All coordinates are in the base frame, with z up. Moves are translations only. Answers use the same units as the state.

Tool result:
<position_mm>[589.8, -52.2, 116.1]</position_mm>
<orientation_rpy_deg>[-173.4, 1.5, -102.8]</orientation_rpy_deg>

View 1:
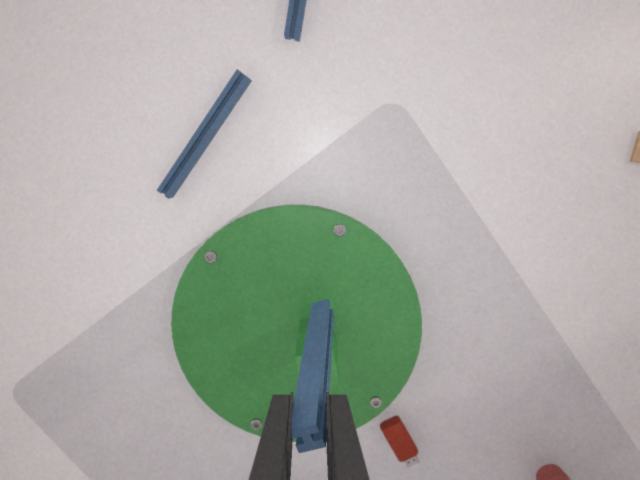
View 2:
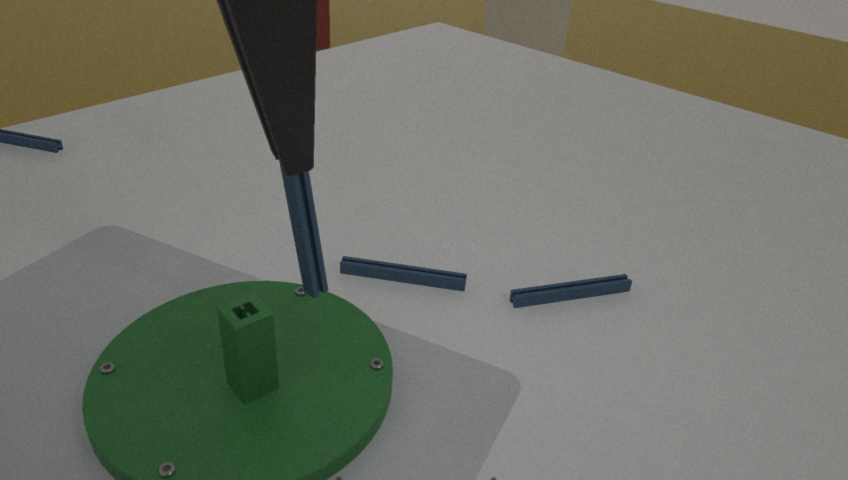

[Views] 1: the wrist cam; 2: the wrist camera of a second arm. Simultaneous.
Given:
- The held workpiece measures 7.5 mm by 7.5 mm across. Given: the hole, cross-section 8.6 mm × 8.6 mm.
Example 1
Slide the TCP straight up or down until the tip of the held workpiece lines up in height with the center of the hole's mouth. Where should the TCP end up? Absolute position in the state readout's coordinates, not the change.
[589.8, -52.2, 113.7]
